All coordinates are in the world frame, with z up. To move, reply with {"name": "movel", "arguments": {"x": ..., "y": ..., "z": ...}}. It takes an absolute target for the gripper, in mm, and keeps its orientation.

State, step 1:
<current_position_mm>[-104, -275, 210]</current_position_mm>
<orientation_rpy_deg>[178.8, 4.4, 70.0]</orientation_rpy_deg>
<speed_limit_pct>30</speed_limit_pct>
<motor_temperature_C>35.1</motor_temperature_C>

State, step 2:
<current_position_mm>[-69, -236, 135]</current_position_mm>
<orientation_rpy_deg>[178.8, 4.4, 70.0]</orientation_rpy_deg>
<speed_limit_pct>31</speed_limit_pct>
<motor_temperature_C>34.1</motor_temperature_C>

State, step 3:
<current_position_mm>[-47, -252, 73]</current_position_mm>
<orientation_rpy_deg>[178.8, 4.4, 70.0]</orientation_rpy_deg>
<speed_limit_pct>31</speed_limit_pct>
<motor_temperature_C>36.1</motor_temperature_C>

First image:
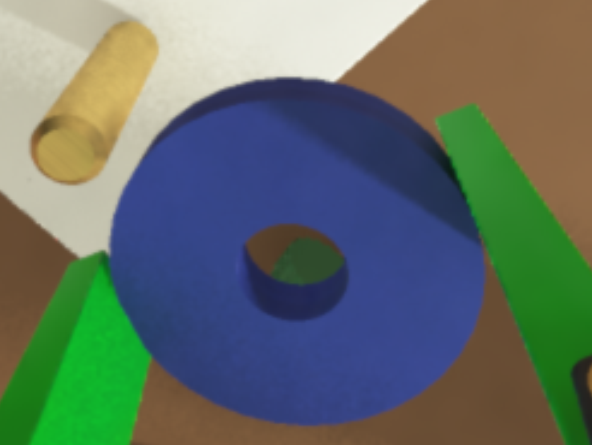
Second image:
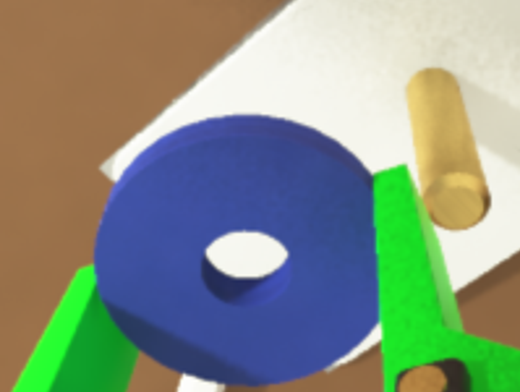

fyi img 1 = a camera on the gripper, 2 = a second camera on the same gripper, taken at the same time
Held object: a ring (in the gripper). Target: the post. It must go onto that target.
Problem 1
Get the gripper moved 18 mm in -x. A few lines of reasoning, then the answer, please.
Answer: Now at [-47, -252, 73]
Move by [-18, 0, 0]
x: -47 - 18 = -65
y: -252 + 0 = -252
z: 73 + 0 = 73
So: {"name": "movel", "arguments": {"x": -65, "y": -252, "z": 73}}

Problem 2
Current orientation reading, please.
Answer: [178.8, 4.4, 70.0]

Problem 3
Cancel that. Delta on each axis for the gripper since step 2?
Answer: [22, -16, -62]
